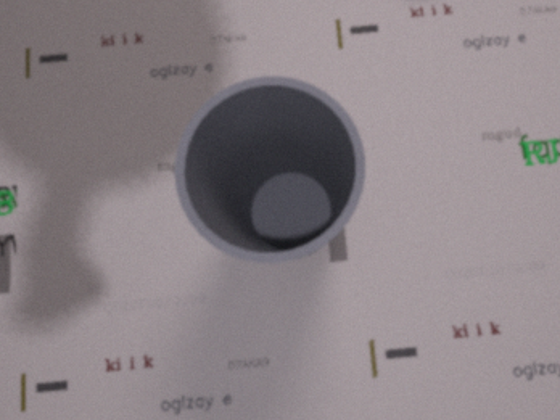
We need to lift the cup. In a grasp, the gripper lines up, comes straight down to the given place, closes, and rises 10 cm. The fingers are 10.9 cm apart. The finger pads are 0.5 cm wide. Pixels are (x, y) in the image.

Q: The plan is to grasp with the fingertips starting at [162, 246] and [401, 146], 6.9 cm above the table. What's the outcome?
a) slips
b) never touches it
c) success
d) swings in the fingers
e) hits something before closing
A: c
